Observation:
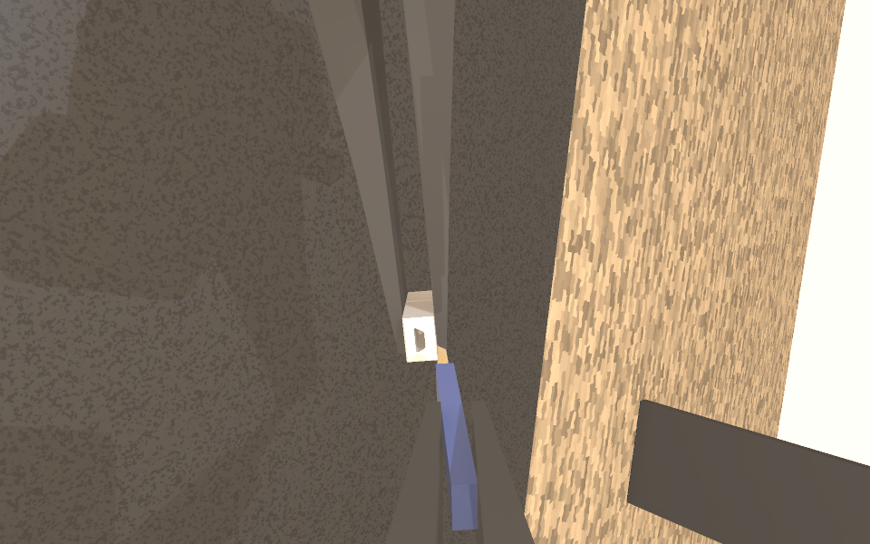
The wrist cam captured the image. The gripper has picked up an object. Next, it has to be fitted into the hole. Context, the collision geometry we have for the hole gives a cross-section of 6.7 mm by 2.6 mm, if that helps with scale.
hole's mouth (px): (419, 340)
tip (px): (441, 357)
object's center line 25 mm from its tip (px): (449, 405)
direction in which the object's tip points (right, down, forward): [-0.05, -0.26, 0.96]
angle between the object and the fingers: 4.3 deg
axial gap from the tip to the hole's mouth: 7.2 mm
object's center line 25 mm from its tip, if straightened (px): (440, 406)
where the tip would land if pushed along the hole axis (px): (441, 346)
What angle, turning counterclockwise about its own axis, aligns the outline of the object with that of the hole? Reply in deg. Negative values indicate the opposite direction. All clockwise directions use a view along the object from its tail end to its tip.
+3.2
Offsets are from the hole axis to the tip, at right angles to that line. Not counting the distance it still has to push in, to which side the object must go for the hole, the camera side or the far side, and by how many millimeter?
To the camera side, 1.2 mm.
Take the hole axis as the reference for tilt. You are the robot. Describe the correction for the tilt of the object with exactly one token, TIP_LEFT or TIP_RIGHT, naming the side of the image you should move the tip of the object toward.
TIP_RIGHT
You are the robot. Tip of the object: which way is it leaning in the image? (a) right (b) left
b
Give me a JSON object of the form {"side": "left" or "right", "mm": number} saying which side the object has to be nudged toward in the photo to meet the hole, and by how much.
{"side": "left", "mm": 5.8}
